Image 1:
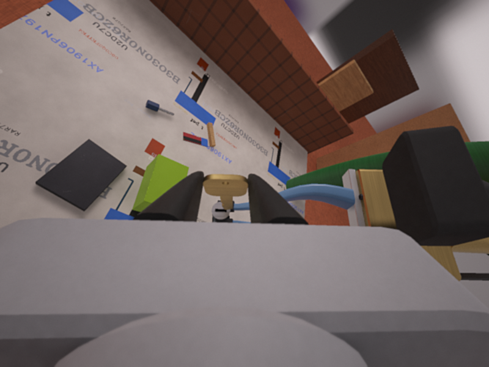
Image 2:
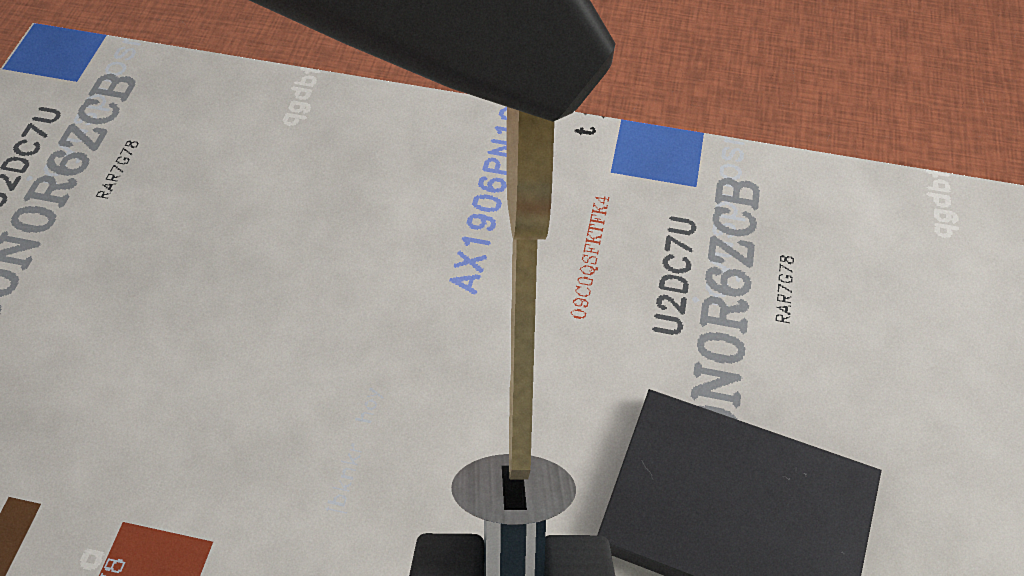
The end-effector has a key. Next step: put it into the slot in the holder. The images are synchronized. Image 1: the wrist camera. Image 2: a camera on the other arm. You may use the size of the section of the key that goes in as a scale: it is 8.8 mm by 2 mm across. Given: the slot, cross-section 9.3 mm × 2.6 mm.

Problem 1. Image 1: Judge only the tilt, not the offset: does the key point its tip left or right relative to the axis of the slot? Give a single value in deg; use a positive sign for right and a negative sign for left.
2

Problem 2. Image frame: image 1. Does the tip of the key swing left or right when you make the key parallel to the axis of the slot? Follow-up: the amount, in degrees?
left, 2°

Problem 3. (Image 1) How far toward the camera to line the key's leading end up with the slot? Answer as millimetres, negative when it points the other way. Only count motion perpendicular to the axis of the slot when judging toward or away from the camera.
0.2
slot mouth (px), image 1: (220, 210)
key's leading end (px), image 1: (226, 208)
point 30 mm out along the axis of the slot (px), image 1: (220, 196)
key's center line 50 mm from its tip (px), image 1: (225, 180)
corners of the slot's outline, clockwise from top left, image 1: (215, 208), (226, 209), (226, 212), (214, 211)
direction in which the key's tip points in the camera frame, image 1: [-0.06, 0.42, 0.90]
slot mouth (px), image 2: (513, 487)
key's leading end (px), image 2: (518, 473)
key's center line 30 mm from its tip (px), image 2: (525, 213)
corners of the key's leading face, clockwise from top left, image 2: (508, 467), (526, 467), (528, 479), (509, 479)
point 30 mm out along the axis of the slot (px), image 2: (518, 247)
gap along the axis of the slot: 4.9 mm
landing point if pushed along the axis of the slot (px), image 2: (517, 510)
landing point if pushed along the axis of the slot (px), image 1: (226, 210)

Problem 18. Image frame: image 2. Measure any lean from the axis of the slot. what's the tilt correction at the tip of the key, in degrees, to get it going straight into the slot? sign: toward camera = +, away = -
-2°

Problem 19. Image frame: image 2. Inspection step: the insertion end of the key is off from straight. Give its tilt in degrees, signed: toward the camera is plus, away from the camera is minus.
2°
